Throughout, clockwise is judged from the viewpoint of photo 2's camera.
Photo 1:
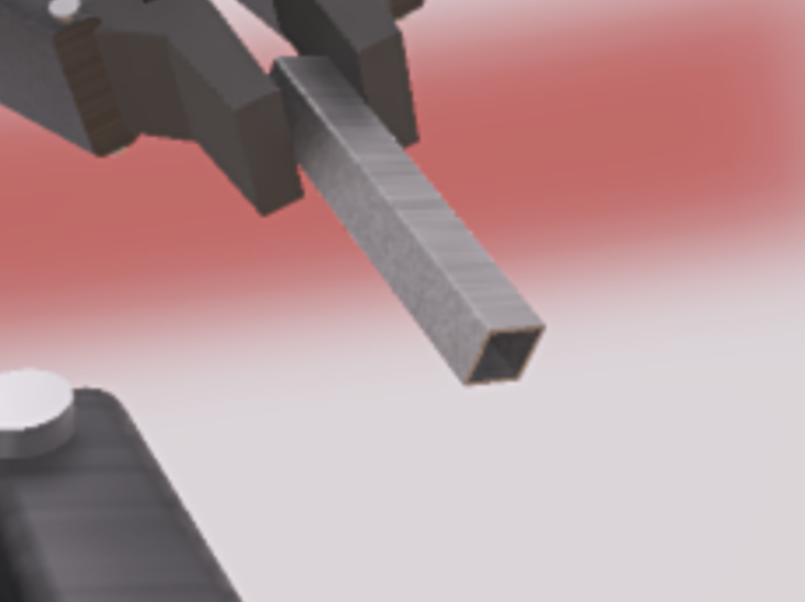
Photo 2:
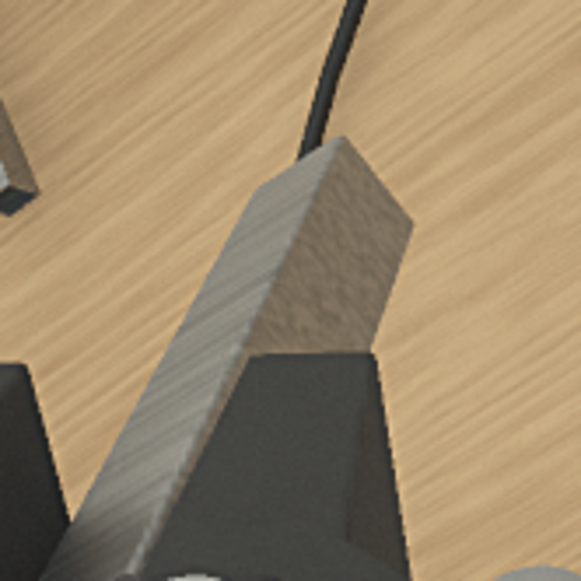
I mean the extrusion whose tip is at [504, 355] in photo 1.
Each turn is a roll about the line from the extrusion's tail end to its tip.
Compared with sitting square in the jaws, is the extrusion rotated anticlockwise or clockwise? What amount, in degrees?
Anticlockwise, 30°
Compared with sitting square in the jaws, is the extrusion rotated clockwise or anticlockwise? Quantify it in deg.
Anticlockwise, 30°
